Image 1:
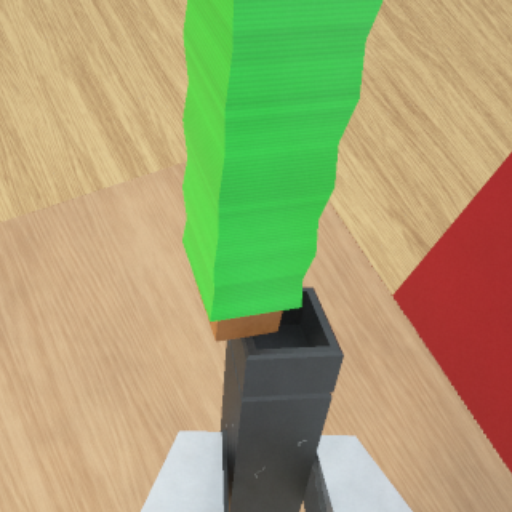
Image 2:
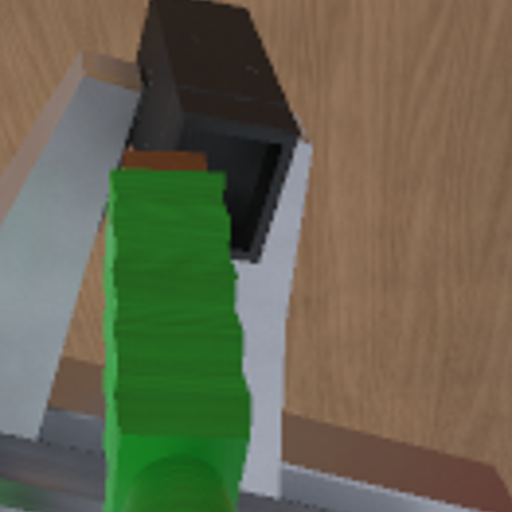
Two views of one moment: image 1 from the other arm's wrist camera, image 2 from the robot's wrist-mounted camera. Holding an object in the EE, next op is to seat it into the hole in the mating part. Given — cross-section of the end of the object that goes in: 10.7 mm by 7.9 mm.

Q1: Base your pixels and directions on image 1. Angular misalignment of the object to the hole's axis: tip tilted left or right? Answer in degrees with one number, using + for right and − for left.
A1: -2
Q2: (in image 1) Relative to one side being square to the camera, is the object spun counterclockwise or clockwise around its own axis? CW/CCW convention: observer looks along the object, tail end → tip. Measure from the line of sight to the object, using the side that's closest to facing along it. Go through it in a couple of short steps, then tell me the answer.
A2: Across its tip, its midline runs from [206, 312] to [262, 303]
Square to the camera, that would run from [205, 304] to [263, 310]
So it's rolled about 21° counterclockwise
Answer: Counterclockwise
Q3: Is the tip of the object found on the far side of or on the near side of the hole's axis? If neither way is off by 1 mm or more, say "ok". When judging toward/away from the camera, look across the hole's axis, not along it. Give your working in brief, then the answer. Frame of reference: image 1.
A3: Image 1: tip at [234, 307], hole at [283, 318]
Image 2: tip at [159, 194], hole at [222, 192]
Let g be the gap along the axis, d the offset away from image 1's camera, and s the offset to the right in image 1
s ≈ -6.4 mm
In image 1 it looks 0.5 mm out along the axis: 0.81 g + 0.59 d + 0.03 s = 0.5
In image 2 it looks -1.7 mm out along the axis: 0.44 g - 0.65 d + 0.61 s = -1.7
Solving: g = 2.2 mm, d = -1.9 mm
Answer: Near side
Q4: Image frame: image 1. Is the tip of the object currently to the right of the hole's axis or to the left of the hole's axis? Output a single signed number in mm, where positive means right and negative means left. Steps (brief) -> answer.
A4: Tip at [234, 307], hole at [283, 318]
Gap along the axis ≈ 2.3 mm
Pushed straight in, it lands at [233, 321]
Its miss has a component of 49.1 px left
Scale that way ≈ 7.64 px/mm
Offset = 49.1 / 7.64 = 6.4 mm
Answer: -6.4
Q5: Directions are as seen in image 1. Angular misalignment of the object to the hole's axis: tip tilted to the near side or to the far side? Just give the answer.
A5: Far side
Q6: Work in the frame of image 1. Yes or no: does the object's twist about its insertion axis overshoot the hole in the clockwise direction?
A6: No
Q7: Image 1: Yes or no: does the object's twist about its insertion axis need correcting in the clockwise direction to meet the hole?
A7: Yes
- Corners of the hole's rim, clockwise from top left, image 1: [241, 293], [306, 291], [330, 346], [255, 349]
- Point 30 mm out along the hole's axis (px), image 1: [326, 51]
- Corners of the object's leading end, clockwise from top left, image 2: [125, 149], [202, 152], [191, 236], [118, 234]
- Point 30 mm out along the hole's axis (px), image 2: [265, 348]
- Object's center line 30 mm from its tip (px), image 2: [171, 405]
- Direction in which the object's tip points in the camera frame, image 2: [0.02, -0.75, 0.67]
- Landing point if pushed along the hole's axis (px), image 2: [157, 184]
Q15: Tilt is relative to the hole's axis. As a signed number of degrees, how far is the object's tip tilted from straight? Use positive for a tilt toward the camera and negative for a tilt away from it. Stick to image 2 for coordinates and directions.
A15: +9°
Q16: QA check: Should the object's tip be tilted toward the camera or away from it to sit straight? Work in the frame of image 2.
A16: The tip should be tilted 9° away from the camera.
